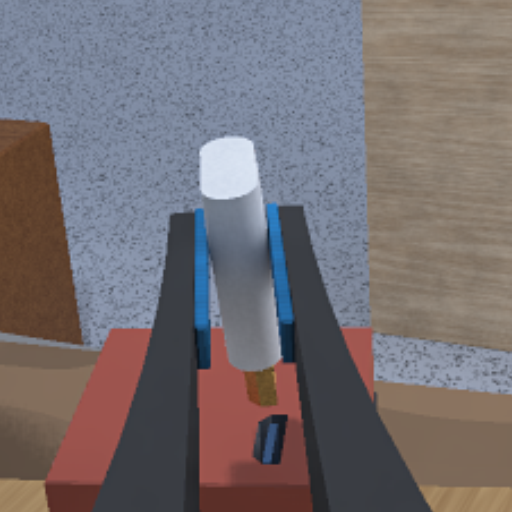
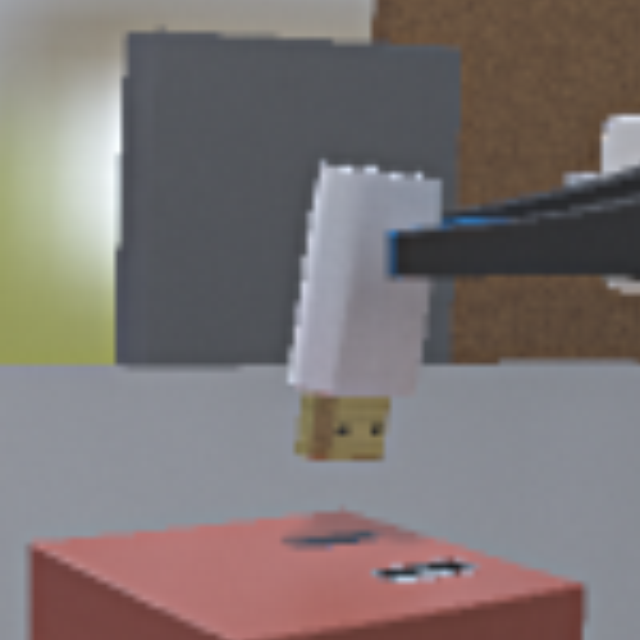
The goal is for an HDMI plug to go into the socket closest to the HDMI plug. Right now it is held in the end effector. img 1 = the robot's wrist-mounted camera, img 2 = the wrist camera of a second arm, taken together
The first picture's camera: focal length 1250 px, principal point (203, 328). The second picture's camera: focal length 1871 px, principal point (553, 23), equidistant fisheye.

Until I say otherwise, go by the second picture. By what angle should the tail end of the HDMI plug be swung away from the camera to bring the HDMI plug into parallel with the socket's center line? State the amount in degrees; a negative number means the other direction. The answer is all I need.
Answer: -1
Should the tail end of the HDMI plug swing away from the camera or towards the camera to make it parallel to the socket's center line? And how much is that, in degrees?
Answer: 1° towards
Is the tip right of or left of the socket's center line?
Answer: Right
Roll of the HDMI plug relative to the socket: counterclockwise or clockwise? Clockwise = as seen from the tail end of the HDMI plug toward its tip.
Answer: Counterclockwise
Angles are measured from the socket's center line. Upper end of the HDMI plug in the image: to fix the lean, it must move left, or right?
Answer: left
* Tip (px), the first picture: (261, 381)
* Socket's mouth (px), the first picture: (269, 438)
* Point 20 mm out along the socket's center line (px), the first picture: (261, 332)
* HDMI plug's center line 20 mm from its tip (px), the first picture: (244, 275)
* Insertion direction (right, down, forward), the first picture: [0.09, 0.87, 0.48]
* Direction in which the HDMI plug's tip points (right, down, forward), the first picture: [0.15, 0.82, 0.55]
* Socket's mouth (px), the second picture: (335, 540)
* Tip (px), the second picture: (343, 457)
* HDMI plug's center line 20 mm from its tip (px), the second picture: (364, 309)
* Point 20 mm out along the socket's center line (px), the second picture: (339, 393)
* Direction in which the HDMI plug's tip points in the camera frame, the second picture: [-0.14, 0.99, -0.08]
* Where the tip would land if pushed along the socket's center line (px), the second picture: (341, 540)
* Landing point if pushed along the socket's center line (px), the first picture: (266, 440)
